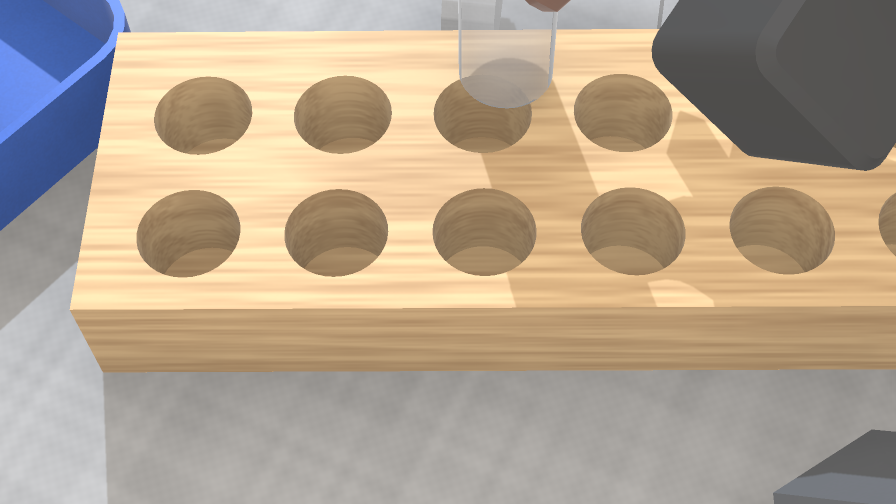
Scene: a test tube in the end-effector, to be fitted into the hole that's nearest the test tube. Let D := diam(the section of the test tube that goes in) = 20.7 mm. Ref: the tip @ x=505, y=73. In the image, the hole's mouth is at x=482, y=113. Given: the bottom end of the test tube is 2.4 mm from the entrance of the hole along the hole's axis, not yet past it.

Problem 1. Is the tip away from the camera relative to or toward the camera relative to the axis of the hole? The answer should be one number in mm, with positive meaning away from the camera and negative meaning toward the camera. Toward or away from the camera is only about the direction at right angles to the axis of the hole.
9
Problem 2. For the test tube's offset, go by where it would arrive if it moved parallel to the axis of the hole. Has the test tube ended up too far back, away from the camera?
Yes
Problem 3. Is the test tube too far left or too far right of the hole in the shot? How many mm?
Right, 5 mm
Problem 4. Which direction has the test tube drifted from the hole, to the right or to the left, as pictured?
It has drifted to the right.
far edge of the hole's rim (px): x=483, y=74
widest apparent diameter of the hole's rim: 98 px
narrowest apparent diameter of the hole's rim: 78 px
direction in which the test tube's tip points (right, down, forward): [0.01, 0.52, 0.85]
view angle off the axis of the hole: 38°
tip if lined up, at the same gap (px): x=482, y=106
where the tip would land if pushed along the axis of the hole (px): x=505, y=80
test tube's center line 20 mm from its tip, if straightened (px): x=508, y=12
